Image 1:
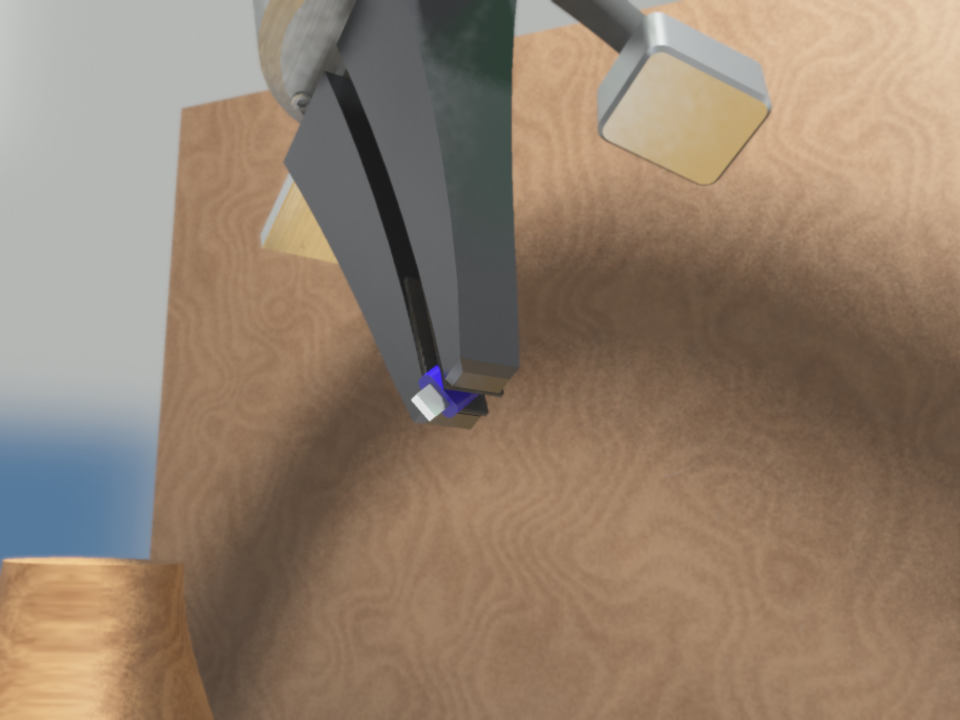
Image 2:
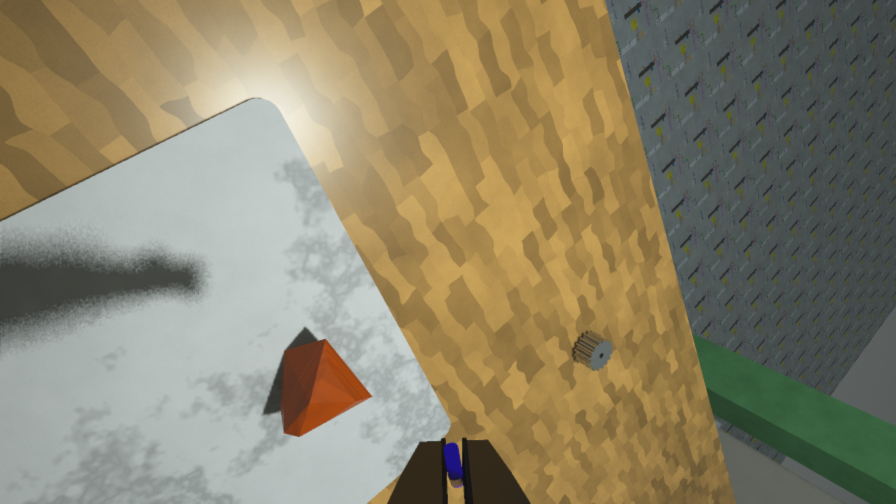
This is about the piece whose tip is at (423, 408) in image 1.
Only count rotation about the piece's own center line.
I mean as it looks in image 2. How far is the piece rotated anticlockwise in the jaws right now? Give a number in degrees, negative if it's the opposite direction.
8
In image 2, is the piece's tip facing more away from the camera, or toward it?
away
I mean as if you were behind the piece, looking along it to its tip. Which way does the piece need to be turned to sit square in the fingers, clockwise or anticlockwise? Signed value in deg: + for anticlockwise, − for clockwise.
-8
